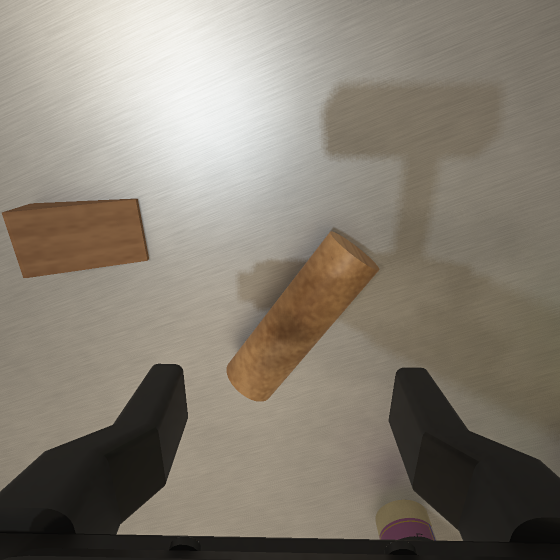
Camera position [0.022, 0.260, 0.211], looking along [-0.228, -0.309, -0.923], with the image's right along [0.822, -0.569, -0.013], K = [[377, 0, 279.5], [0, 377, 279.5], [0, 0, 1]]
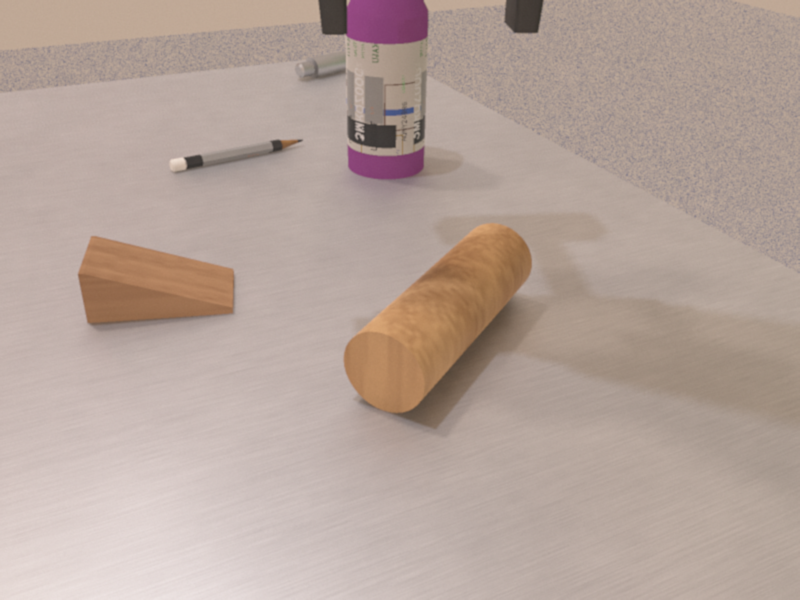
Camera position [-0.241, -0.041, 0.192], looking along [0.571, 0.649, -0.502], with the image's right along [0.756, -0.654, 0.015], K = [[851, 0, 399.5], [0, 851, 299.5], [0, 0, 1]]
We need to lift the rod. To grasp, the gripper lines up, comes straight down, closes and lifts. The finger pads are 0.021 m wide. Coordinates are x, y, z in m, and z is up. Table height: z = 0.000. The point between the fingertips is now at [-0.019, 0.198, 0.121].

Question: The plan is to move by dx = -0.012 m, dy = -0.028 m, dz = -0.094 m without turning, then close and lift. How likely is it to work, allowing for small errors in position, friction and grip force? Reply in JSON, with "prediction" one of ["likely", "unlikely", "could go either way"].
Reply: {"prediction": "unlikely"}
